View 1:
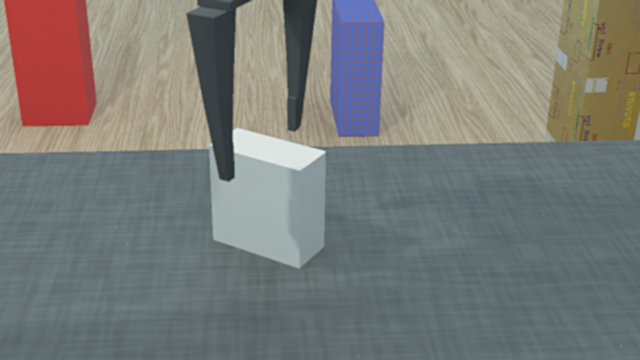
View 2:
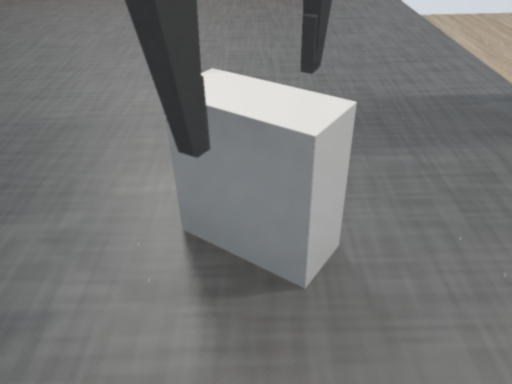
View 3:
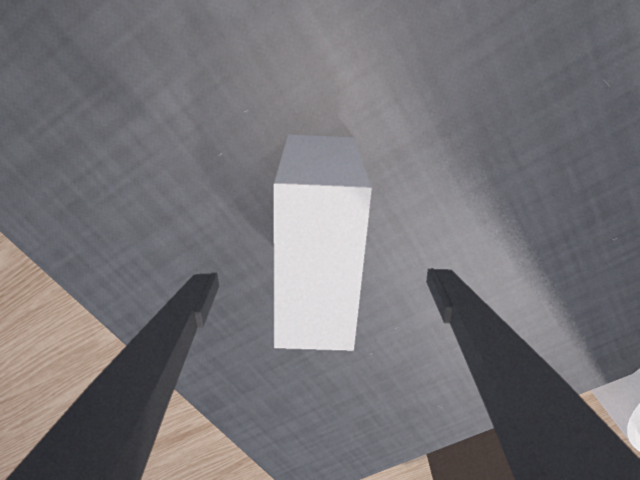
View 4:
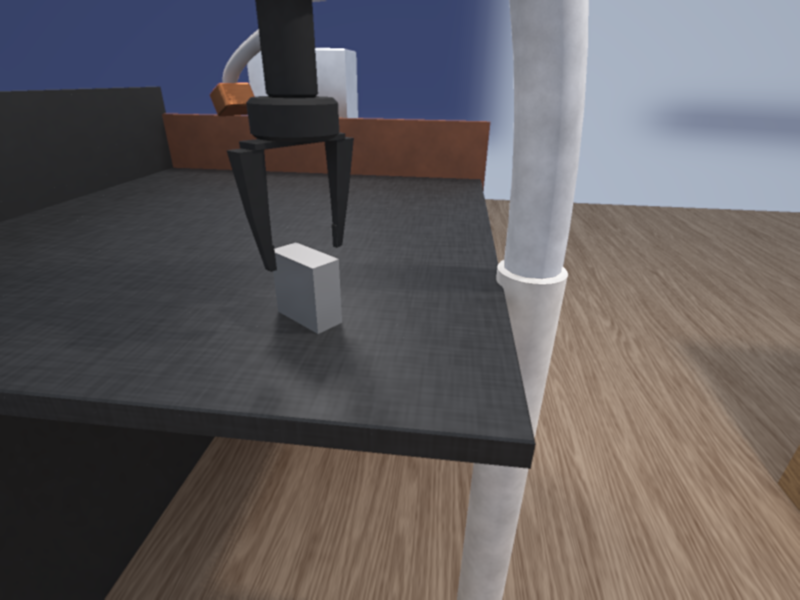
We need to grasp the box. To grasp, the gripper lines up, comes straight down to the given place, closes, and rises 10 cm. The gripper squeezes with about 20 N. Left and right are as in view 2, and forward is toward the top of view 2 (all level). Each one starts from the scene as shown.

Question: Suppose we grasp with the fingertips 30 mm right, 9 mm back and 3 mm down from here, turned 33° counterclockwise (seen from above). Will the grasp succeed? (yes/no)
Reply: no

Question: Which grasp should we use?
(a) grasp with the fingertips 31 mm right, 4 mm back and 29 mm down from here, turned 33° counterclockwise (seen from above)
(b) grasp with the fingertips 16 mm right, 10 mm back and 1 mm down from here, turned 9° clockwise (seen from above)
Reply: (b)

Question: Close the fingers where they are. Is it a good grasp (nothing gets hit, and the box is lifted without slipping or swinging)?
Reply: Yes

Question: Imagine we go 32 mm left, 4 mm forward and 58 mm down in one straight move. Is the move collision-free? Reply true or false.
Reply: true

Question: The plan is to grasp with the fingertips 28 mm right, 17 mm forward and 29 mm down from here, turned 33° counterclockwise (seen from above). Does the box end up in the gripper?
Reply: No.

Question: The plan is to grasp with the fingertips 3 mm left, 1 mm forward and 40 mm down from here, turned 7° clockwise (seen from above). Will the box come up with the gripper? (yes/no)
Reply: yes

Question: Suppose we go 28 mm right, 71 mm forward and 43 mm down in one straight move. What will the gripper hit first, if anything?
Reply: The box

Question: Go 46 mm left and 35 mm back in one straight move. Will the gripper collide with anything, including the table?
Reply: Yes.

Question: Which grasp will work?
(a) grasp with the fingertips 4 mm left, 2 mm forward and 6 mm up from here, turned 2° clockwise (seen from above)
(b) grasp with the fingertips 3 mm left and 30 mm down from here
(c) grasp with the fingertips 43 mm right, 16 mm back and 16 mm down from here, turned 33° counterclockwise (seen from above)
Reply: (b)
